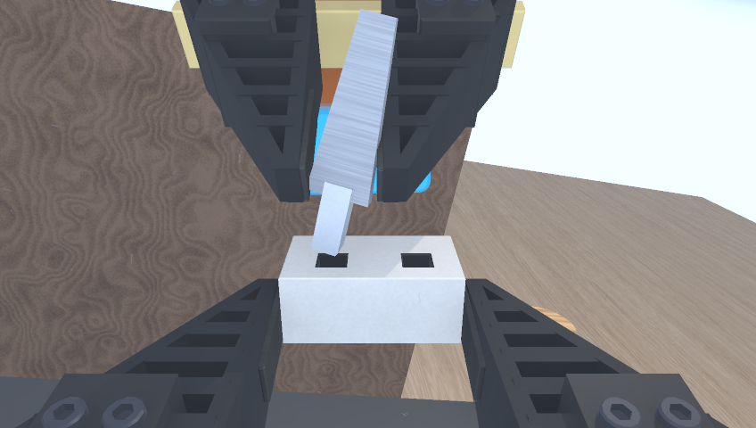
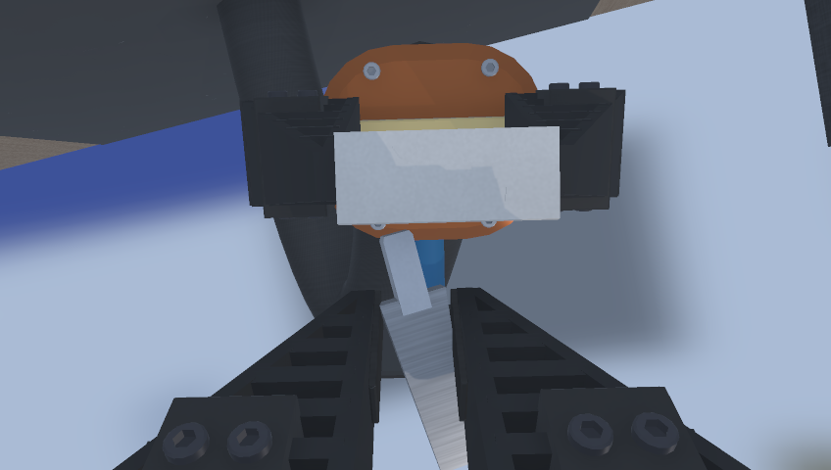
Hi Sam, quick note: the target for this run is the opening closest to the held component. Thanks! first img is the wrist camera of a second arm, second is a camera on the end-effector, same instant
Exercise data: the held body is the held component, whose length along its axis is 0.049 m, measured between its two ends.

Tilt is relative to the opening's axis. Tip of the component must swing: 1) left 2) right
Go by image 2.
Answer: 2
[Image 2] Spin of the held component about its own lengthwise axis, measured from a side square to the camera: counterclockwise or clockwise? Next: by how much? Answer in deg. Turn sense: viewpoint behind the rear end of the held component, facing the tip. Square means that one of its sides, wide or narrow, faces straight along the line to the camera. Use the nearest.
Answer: Clockwise, 8 deg
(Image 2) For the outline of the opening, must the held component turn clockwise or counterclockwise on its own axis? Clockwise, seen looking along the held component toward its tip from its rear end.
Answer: Counterclockwise
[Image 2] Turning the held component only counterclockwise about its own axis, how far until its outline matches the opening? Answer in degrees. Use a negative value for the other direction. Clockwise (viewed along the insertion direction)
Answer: 11
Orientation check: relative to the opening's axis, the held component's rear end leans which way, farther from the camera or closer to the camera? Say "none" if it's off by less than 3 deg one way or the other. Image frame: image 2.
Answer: none
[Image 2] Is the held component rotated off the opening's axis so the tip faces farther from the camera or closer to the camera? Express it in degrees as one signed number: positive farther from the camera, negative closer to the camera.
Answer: 0
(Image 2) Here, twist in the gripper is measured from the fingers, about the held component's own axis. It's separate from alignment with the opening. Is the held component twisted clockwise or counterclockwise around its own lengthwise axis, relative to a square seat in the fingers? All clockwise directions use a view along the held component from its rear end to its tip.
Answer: Clockwise
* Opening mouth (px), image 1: (332, 260)
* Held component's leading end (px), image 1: (327, 248)
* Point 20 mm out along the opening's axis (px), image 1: (329, 173)
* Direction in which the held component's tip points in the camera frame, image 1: [-0.23, 0.90, 0.36]
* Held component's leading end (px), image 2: (394, 233)
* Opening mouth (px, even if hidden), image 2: (399, 219)
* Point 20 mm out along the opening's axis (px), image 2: (402, 319)
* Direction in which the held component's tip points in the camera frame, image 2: [-0.25, -0.96, -0.08]
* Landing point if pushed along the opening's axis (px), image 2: (394, 220)
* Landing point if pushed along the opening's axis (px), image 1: (327, 259)
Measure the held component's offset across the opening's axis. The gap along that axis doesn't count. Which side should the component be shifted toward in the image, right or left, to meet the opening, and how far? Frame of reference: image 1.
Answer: Right, 1.0 mm
